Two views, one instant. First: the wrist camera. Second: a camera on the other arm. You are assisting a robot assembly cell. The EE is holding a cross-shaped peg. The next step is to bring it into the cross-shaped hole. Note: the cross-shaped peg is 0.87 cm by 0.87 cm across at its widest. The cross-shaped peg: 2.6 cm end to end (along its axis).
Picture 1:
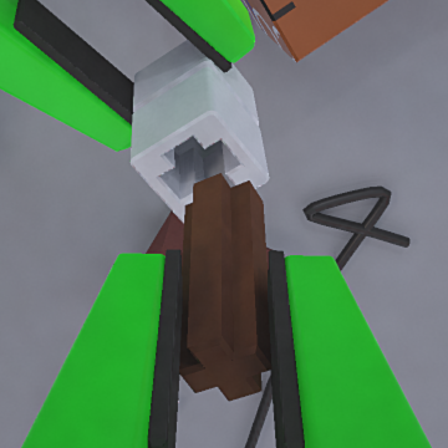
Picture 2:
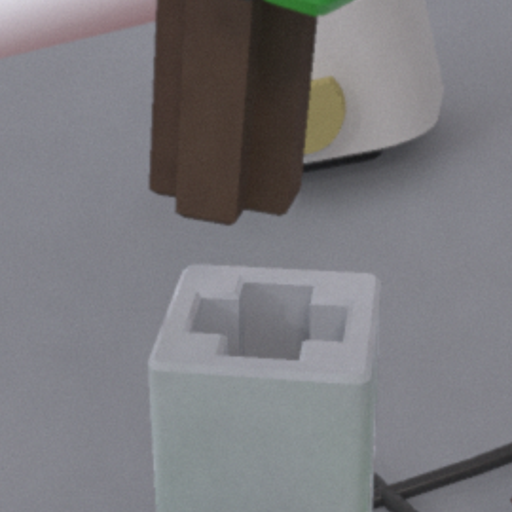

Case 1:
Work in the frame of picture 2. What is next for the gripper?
Tilt the cross-shaped peg's tail end 5° left, pivoting on its leading end. Twist it 7° counterclockwise, as seen from its tail end. Move the cross-shaped peg 3 mm right and 1 mm closer to the camera. Then push it straight in.
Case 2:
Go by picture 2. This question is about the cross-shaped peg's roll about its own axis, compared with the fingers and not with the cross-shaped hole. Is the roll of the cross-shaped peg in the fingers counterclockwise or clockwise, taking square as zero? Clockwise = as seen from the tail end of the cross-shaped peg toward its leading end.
Counterclockwise
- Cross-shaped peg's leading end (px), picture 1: [223, 200]
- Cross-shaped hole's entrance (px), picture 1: [200, 171]
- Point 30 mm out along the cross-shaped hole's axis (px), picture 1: [212, 341]
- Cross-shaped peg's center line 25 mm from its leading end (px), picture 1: [225, 366]
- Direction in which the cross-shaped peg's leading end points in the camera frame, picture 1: [0.07, -0.54, 0.84]
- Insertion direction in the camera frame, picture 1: [0.01, -0.49, 0.87]
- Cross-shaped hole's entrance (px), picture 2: [269, 315]
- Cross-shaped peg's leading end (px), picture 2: [224, 196]
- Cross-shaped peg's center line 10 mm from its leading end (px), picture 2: [235, 41]
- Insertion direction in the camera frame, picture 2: [0.05, 0.88, 0.48]
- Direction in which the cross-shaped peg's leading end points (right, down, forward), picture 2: [-0.04, 0.88, 0.48]
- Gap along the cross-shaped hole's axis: 8 mm
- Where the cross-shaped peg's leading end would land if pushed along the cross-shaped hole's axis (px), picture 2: [227, 309]
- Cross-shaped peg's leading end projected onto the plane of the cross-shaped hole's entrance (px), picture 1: [219, 163]
